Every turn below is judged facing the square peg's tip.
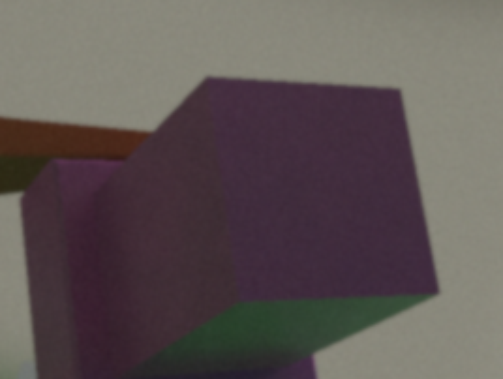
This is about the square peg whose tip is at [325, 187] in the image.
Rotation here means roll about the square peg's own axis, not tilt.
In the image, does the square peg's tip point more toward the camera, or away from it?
Toward
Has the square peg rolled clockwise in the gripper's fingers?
No
